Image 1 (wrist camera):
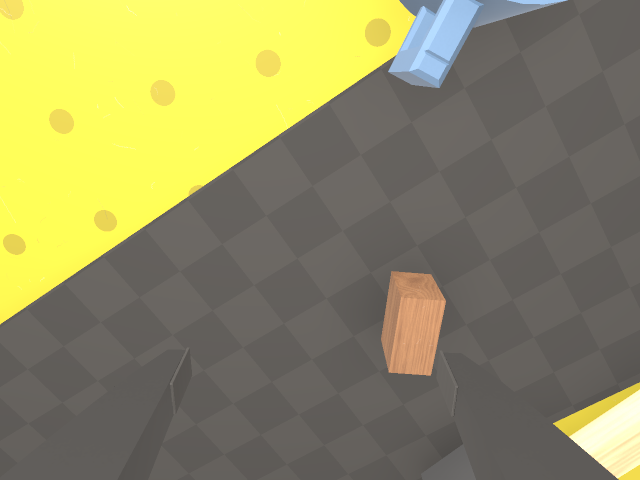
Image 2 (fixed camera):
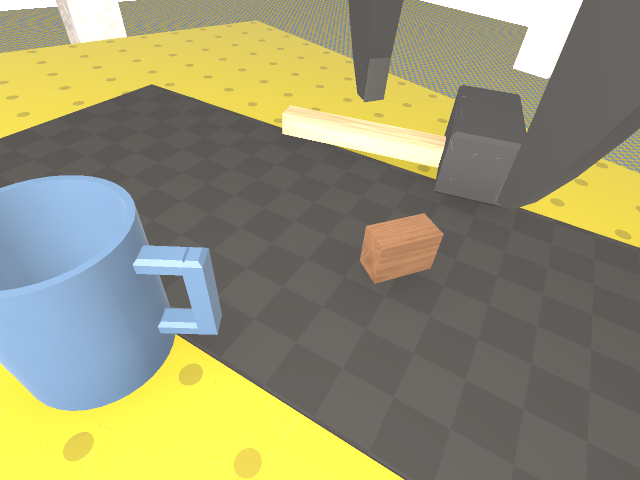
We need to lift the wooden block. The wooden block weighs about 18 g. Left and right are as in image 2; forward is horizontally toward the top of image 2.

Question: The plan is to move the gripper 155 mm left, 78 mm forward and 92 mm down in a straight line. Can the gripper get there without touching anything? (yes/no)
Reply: no
